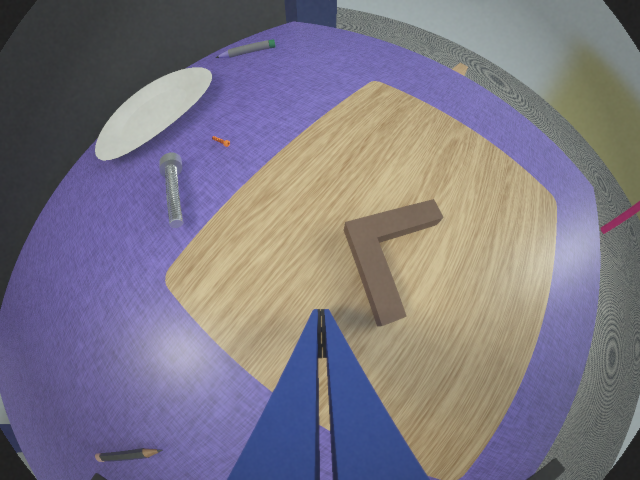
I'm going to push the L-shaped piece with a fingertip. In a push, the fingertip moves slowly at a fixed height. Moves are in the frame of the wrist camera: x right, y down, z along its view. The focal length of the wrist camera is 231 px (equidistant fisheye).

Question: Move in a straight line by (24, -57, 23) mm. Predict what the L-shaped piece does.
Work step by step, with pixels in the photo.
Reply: The push goes from (321, 320) to (357, 226).
In the photo, it goes mostly up.
The center of mass is at (388, 246).
The push's line passes left of the center of mass.
Pushing up, left of the center of mass, turns it clockwise.
Answer: It slides, and turns clockwise by about 15° (seen from above).

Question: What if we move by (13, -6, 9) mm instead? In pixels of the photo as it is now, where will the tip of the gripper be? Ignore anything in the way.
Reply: (342, 306)
